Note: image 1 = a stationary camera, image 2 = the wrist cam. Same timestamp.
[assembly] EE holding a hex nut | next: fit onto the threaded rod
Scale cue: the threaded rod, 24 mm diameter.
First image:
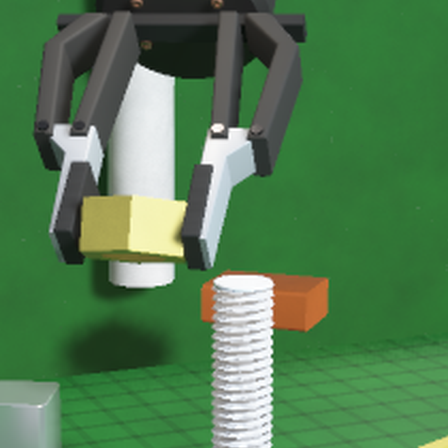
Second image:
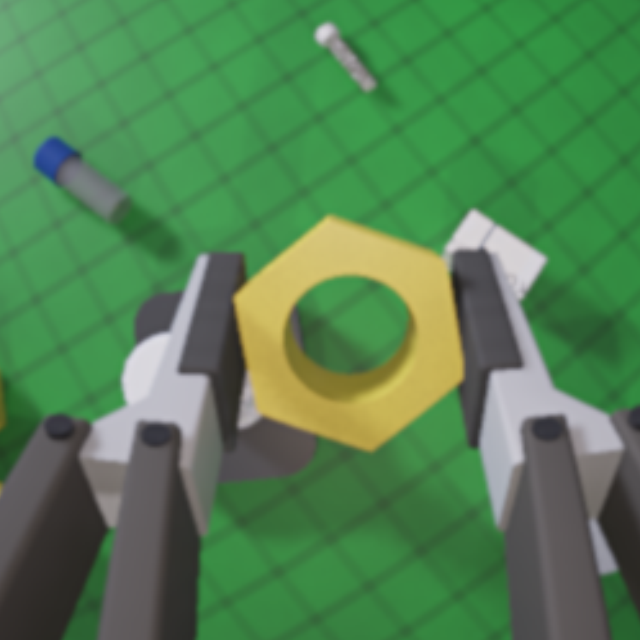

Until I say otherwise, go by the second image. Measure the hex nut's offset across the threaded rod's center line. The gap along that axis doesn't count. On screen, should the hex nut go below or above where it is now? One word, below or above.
below

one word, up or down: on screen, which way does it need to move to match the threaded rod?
down

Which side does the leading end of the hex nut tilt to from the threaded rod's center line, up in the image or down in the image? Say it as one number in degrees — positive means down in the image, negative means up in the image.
-18

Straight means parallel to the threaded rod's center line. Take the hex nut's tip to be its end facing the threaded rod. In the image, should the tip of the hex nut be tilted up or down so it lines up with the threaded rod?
down

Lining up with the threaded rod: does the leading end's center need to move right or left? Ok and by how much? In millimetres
left, 39 mm
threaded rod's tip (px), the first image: (243, 280)
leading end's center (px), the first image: (133, 257)
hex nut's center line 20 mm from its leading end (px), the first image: (136, 205)
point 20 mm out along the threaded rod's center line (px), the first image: (243, 229)
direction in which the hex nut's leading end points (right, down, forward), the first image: [-0.06, 1.00, -0.07]
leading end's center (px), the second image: (349, 319)
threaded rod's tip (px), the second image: (172, 383)
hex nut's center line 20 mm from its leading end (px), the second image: (350, 339)
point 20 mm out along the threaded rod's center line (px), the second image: (148, 378)
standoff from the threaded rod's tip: 10 mm
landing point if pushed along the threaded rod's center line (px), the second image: (349, 325)
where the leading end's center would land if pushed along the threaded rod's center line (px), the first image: (133, 284)
